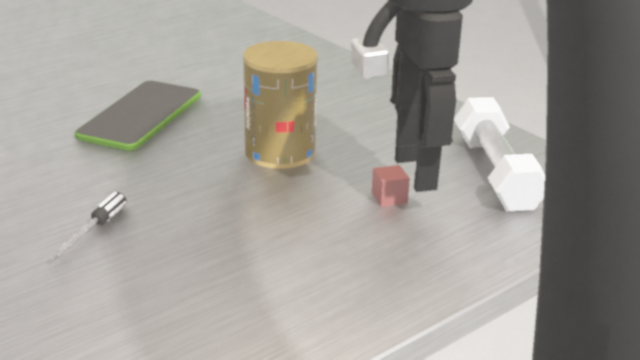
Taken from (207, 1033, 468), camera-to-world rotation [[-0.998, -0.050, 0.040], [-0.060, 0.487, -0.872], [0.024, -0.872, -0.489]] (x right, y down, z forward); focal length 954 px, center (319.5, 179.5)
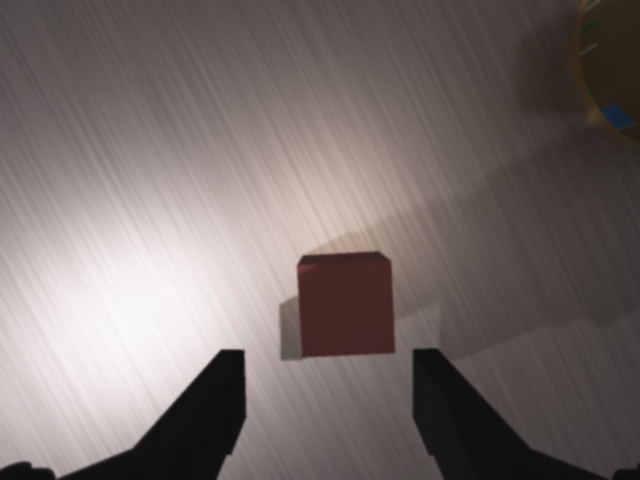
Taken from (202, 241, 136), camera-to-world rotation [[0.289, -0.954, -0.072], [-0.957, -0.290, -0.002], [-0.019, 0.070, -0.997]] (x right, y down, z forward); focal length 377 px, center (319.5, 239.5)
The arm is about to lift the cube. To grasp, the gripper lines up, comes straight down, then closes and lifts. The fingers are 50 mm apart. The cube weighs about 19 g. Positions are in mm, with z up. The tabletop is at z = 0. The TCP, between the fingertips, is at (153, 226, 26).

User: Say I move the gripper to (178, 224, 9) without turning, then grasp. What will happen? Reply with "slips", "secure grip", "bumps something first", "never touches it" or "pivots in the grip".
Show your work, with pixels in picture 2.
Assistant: Open fingertips: (282, 295) and (429, 294)
Their height above the table: 9 mm
Way in: clear.
The fingers overlap it by 18 mm from their tips.
Width at the pads: 27 mm
Once gripped, the pads press on it head-on.
Weight: about 19 g
Center of mass: (344, 299), 0 mm horizontally from the middle of where it's gripped
The pads can hold that.
Answer: secure grip
